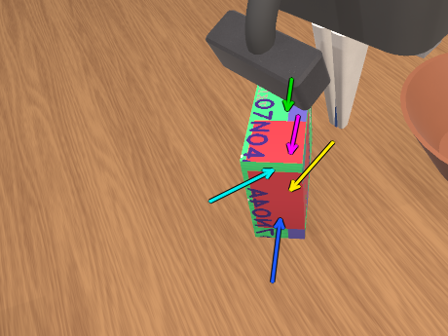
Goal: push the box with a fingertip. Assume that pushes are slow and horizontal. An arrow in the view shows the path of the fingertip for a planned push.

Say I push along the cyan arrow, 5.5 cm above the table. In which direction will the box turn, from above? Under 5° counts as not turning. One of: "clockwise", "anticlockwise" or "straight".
anticlockwise
